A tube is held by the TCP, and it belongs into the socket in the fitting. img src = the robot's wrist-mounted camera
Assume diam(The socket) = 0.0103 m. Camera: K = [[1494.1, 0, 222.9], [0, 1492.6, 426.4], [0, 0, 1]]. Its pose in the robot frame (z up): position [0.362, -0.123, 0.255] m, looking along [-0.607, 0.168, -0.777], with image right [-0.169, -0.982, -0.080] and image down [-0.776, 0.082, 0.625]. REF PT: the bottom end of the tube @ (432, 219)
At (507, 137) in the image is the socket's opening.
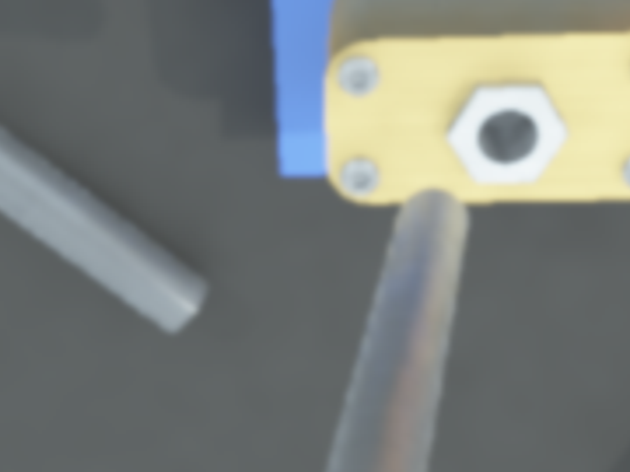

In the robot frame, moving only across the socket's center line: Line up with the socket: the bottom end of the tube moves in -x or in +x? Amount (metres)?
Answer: 0.005 m -x

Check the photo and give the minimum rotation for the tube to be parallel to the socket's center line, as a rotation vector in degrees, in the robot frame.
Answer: [5, -11, 0]

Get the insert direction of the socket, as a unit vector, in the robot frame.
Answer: [0.00, 0.00, -1.00]

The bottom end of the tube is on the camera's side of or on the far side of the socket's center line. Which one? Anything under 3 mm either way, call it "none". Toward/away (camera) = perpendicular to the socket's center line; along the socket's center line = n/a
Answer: Camera's side

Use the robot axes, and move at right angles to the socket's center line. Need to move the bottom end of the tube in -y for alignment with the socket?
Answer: Yes

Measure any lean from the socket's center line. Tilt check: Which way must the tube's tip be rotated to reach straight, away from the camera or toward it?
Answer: The tip must be rotated 11° toward the camera.

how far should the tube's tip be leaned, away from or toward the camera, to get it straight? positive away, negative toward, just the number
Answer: -11°

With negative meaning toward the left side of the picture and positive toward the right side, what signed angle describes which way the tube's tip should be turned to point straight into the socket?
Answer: -5°

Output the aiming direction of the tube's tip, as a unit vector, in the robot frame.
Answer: [-0.18, -0.09, -0.98]

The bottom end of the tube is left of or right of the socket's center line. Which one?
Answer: Left
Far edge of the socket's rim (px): (510, 165)
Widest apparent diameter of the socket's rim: 65 px
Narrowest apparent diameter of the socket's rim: 56 px
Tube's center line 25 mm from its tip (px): (417, 288)
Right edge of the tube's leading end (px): (467, 216)
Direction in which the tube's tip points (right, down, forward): [0.20, -0.48, 0.86]
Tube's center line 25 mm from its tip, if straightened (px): (438, 318)
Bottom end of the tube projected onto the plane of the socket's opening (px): (427, 116)
